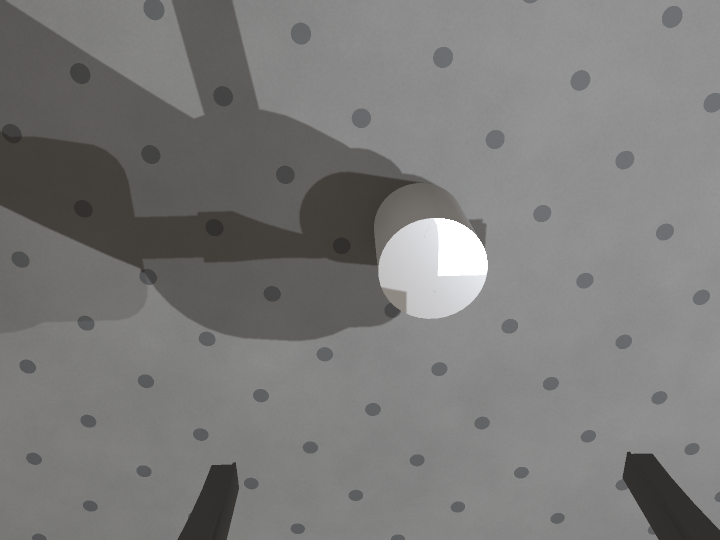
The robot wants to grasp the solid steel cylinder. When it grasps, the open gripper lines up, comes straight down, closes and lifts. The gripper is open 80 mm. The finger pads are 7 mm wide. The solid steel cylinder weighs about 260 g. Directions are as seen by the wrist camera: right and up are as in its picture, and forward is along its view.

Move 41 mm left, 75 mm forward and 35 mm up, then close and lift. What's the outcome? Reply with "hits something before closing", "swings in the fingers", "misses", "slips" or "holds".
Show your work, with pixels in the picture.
Open fingertips: (161, 292) and (402, 285)
Their height above the table: 23 mm
Way in: a finger hits the solid steel cylinder at (407, 313).
Answer: hits something before closing
